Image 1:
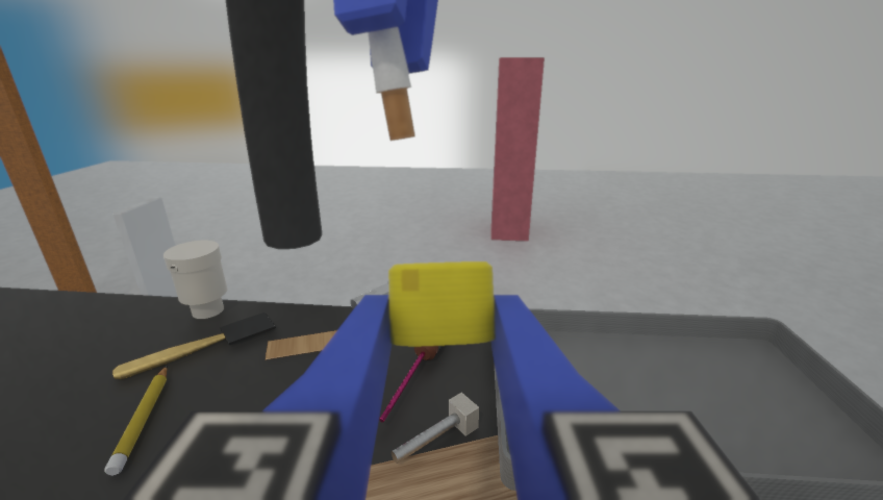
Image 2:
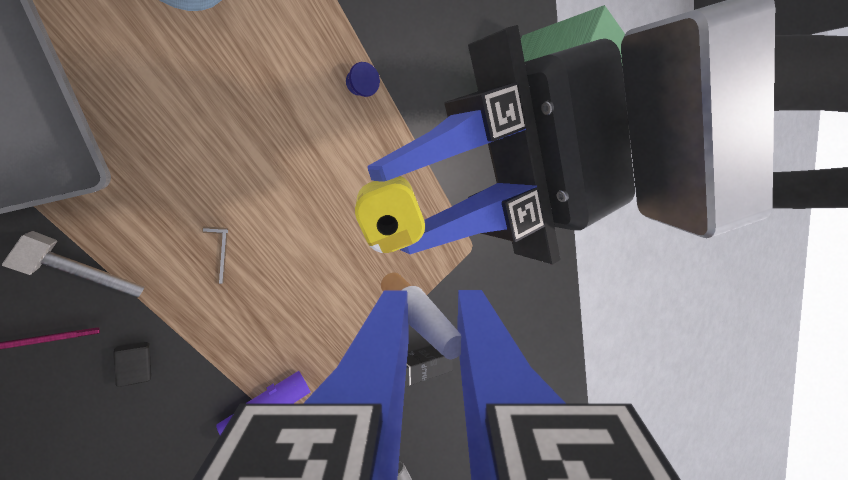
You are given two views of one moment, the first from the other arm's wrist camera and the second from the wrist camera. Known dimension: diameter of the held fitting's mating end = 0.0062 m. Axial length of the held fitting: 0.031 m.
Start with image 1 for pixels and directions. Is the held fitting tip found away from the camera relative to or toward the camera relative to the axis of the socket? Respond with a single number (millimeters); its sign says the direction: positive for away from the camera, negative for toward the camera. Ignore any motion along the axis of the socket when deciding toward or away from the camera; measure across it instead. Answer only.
+2.1
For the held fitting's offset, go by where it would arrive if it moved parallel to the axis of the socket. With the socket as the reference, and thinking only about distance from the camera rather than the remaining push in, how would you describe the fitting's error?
Further from the camera than the target
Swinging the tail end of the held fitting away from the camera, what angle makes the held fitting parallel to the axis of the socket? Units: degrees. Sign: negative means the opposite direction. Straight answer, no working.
+21
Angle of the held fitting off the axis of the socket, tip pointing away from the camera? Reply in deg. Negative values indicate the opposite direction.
+21
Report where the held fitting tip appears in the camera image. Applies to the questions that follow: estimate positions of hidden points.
(402, 139)
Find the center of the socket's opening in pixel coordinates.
(433, 264)
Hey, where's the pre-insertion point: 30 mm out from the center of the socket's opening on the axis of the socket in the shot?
(429, 132)
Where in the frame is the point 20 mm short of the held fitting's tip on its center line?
(385, 45)
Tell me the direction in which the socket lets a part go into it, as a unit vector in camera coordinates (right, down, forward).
[0.03, 1.00, -0.06]
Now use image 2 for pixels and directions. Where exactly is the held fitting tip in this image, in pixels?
(391, 282)
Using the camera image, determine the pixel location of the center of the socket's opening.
(387, 225)
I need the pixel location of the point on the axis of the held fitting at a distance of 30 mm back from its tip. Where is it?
(451, 344)
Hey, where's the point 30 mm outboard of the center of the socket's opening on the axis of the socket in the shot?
(390, 261)
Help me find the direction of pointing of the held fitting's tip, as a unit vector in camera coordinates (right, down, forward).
[-0.48, -0.33, 0.81]
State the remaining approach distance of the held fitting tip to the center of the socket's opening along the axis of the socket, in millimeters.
29.2 mm
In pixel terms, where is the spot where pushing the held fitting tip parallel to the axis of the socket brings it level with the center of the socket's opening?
(388, 243)
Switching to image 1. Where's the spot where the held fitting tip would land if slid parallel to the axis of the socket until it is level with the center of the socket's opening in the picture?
(406, 265)
